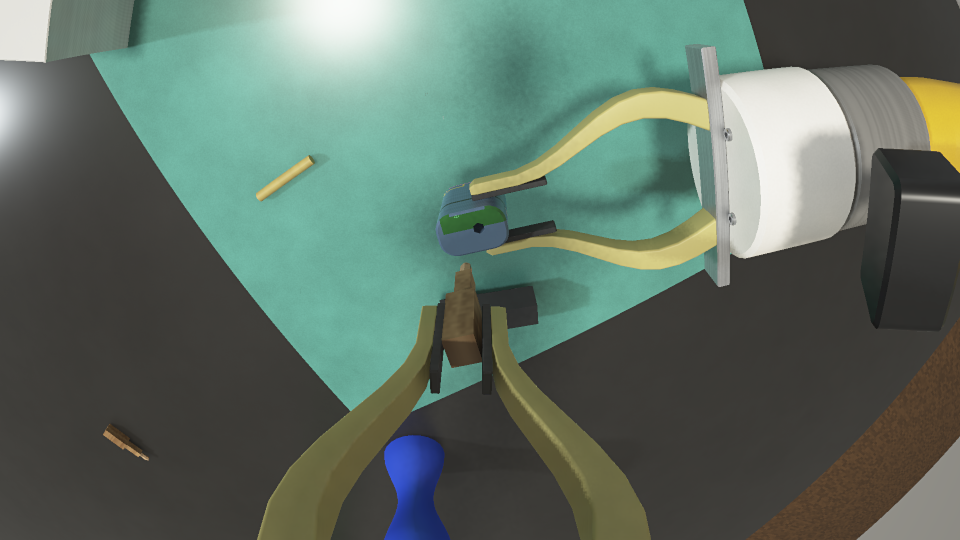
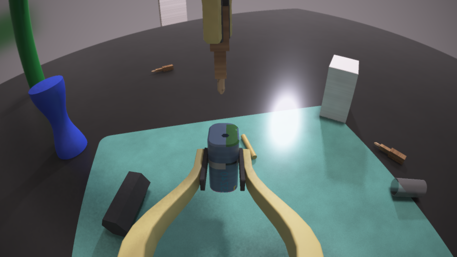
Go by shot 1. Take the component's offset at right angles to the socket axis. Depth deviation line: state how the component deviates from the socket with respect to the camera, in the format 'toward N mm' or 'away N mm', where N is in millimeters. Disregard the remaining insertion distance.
away 3 mm
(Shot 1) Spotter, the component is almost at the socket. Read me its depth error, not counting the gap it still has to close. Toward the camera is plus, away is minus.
-3 mm
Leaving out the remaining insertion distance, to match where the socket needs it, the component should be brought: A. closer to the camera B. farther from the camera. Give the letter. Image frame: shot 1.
A
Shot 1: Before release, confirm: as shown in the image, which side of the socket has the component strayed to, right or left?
Left
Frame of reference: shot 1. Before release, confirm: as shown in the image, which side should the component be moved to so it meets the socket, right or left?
Right
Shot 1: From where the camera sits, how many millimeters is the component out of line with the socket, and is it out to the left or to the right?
3 mm, to the left
